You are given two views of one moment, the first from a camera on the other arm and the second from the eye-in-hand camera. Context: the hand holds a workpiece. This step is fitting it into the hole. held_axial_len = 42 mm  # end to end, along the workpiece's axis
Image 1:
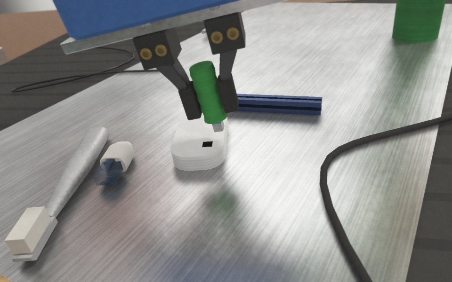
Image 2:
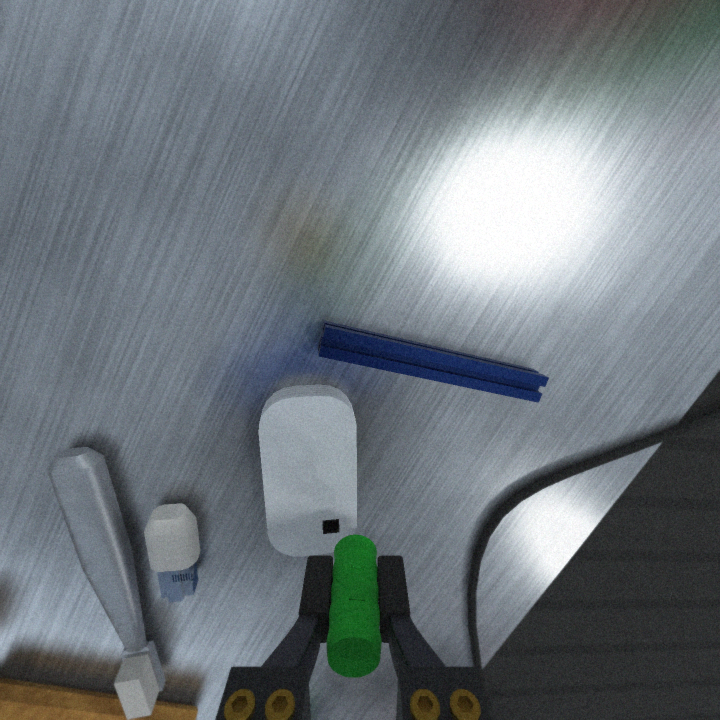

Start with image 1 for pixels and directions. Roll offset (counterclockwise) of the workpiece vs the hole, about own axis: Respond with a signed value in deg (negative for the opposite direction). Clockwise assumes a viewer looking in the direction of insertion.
-6
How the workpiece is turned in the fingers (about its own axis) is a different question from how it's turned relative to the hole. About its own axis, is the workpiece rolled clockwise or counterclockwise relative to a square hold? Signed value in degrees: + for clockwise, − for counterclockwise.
+6
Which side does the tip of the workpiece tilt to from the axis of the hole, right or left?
right
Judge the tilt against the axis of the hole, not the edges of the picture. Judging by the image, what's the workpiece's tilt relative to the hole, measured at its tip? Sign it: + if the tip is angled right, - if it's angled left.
8°
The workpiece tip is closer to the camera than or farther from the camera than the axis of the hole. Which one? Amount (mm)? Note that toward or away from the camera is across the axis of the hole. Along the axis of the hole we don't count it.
2 mm farther
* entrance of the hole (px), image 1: (207, 144)
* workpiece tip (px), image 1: (219, 129)
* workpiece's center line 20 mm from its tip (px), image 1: (211, 100)
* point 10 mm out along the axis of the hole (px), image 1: (205, 130)
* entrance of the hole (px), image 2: (330, 526)
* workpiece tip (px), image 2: (355, 534)
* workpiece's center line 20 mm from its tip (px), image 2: (354, 583)
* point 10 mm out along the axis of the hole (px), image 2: (332, 547)
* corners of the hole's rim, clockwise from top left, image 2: (322, 520), (339, 518), (339, 532), (322, 534)
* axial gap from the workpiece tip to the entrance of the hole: 8 mm
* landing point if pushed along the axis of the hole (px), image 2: (352, 518)
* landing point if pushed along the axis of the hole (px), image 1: (221, 140)
